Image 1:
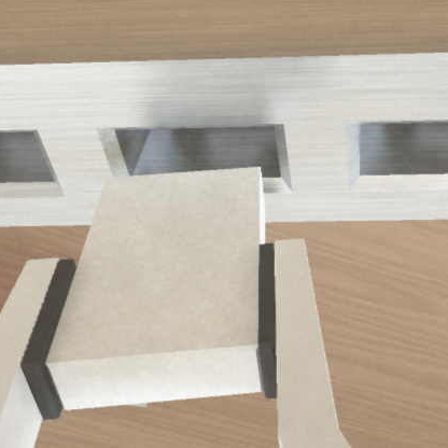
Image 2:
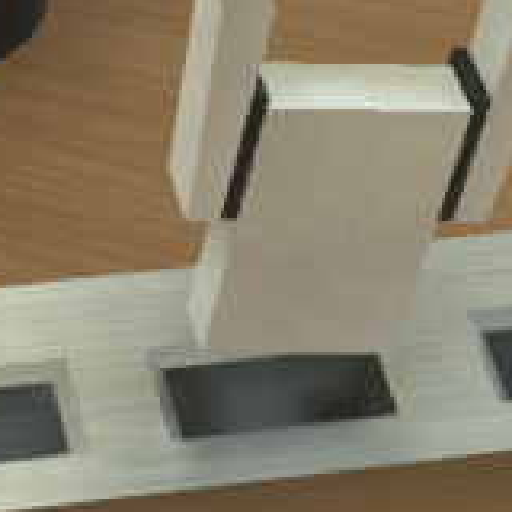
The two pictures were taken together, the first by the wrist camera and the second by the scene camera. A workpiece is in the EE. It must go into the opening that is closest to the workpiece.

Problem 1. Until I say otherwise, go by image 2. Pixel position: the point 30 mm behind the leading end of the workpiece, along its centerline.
(346, 137)

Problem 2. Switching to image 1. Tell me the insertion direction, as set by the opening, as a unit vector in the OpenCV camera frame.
[0.02, -0.64, 0.77]

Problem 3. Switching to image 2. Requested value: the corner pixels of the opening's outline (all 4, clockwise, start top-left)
(163, 358), (376, 333), (401, 403), (184, 428)

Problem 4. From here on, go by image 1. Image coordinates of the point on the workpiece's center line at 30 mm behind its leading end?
(166, 331)

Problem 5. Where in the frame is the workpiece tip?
(188, 191)

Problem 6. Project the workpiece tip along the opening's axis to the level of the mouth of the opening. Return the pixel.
(197, 159)

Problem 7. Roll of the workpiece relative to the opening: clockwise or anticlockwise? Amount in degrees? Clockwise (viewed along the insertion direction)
clockwise, 2°

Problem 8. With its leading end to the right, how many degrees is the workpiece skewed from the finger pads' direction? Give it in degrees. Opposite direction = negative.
0

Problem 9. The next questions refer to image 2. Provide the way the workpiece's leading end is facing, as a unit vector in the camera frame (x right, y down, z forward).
[-0.13, 0.71, 0.69]

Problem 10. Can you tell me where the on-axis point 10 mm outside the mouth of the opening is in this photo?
(292, 326)

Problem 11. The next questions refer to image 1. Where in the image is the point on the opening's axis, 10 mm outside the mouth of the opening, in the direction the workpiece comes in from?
(186, 201)

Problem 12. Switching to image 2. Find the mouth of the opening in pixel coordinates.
(281, 380)

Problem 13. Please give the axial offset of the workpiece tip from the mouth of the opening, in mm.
8 mm

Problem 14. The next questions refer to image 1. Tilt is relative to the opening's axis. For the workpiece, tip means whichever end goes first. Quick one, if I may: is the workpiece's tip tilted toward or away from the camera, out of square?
Away

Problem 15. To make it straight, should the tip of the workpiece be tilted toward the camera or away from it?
The tip should be tilted 8° toward the camera.

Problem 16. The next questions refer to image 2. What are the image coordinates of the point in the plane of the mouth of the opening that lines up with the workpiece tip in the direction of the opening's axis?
(281, 377)

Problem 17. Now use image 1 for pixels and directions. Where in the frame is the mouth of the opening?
(197, 161)

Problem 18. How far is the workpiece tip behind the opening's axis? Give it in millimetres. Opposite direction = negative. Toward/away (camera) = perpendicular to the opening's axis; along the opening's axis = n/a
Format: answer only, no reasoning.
0

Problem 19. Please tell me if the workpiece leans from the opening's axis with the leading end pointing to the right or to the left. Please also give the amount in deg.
left, 4°

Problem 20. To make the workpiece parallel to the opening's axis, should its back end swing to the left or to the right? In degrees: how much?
left, 4°

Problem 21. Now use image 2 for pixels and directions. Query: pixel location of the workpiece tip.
(289, 333)

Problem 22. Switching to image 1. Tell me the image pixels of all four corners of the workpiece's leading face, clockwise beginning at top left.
(110, 178), (257, 167), (261, 204), (119, 215)
